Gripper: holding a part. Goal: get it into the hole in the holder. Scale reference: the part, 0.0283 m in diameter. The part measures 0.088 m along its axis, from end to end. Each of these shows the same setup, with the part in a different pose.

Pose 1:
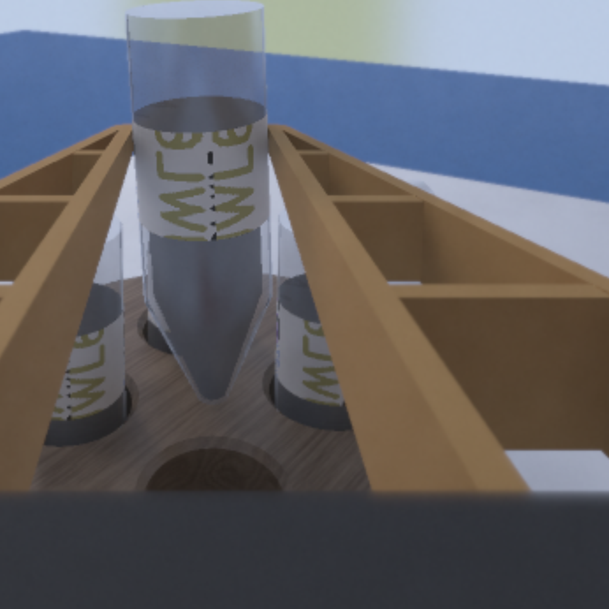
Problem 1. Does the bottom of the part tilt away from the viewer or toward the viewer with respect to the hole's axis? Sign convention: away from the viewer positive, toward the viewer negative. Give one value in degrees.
1
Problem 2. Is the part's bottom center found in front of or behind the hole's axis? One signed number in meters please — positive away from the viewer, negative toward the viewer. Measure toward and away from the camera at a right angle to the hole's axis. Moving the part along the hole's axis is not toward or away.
0.0060
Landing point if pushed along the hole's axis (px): (212, 471)

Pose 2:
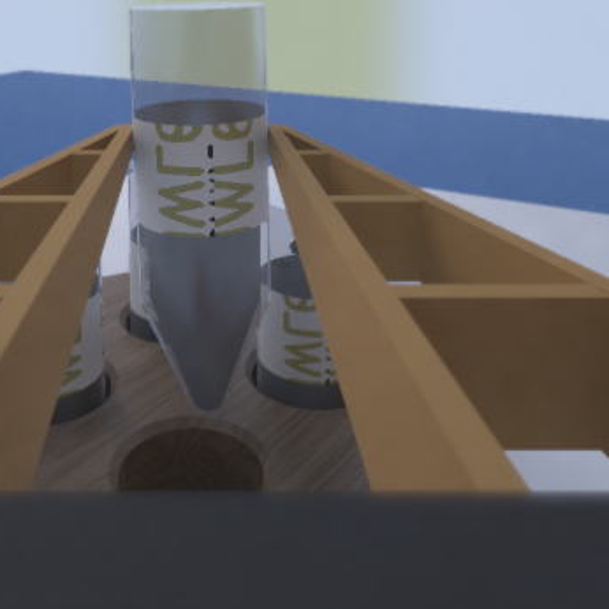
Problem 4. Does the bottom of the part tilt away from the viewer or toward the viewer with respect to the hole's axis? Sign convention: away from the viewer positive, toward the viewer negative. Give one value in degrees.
0
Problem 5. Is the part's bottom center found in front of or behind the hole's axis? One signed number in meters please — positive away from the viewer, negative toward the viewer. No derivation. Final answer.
0.0041
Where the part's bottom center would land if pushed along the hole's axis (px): (209, 453)

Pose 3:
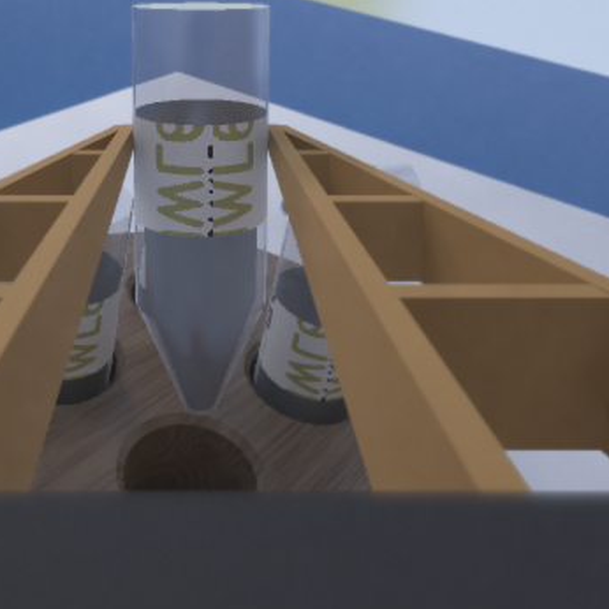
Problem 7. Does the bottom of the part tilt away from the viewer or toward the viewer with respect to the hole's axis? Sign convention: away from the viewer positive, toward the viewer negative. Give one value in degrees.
-8
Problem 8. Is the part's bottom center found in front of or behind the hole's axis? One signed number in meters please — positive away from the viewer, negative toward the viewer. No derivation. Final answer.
-0.0029
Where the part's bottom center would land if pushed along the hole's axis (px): (186, 480)

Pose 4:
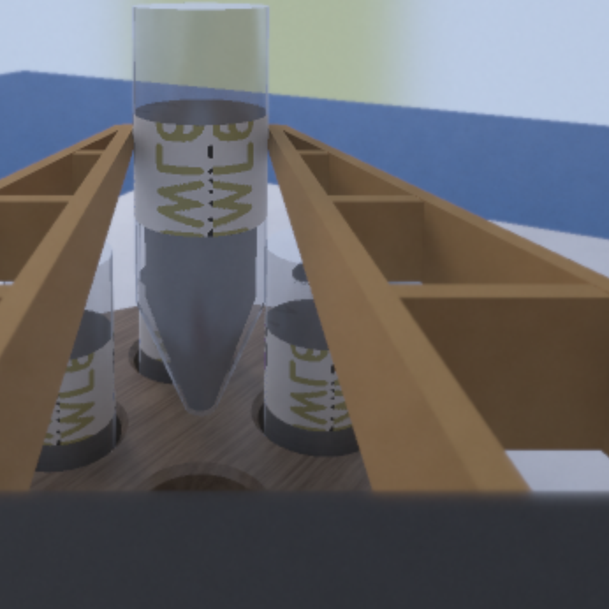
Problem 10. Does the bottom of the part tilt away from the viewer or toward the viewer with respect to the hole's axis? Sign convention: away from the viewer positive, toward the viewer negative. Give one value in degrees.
0
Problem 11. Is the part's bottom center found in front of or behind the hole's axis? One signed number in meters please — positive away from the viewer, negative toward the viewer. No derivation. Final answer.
0.0000
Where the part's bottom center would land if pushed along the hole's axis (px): (200, 515)

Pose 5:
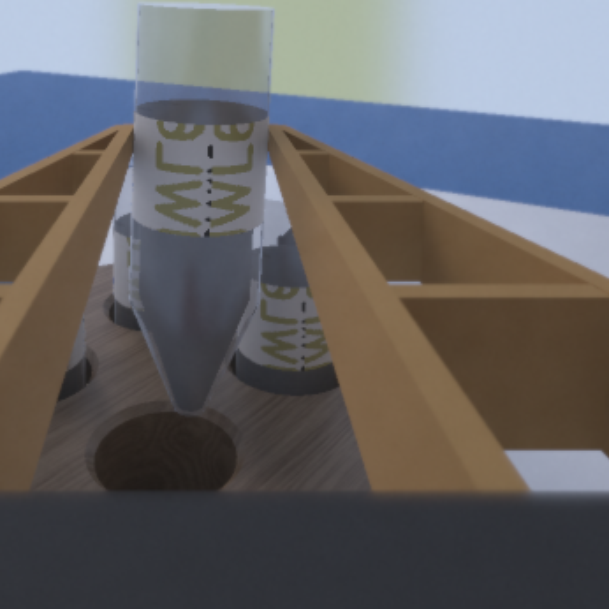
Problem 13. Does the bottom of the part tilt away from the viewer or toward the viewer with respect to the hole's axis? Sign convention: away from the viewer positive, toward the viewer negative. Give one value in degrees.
0
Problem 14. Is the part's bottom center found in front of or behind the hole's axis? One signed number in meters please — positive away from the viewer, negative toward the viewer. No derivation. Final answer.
-0.0003
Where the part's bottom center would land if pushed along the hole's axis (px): (189, 447)

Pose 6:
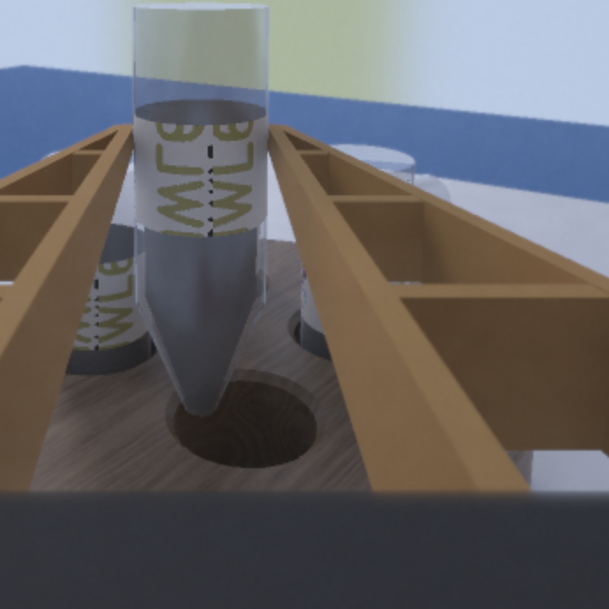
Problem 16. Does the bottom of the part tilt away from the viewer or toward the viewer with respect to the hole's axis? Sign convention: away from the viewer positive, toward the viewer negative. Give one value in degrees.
0
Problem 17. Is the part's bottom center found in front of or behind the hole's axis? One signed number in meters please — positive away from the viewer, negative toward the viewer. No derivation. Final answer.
-0.0007
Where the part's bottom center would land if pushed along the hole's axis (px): (200, 413)

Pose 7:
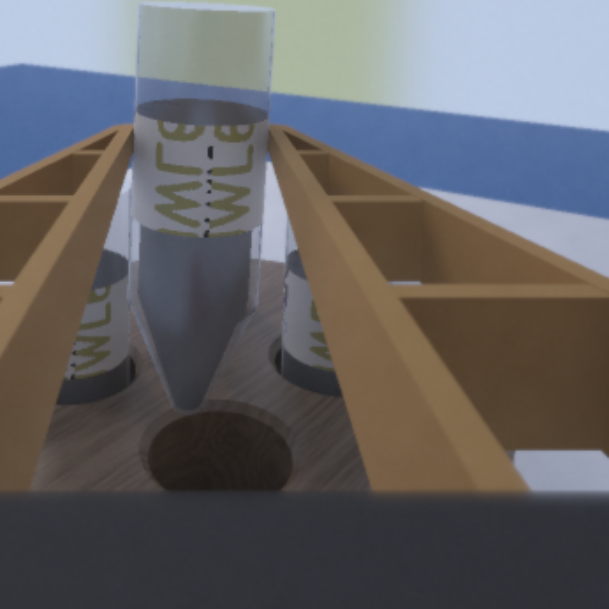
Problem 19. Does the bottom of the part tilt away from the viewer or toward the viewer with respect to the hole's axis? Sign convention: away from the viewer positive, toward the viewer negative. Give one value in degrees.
0
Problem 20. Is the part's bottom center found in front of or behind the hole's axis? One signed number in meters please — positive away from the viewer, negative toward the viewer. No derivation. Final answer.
0.0024
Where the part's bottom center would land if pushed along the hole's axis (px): (186, 439)

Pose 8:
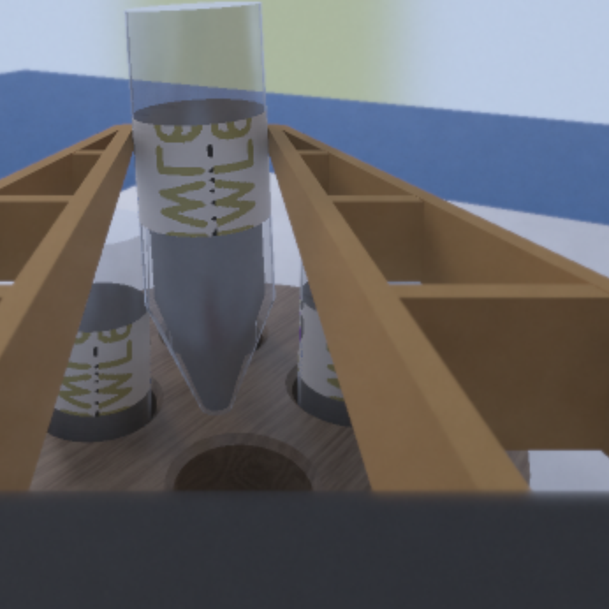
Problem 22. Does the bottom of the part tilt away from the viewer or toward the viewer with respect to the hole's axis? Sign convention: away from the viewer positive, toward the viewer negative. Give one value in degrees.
0
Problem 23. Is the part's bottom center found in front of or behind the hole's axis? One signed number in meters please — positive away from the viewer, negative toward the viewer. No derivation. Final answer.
-0.0013
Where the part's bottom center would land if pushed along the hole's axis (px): (216, 486)
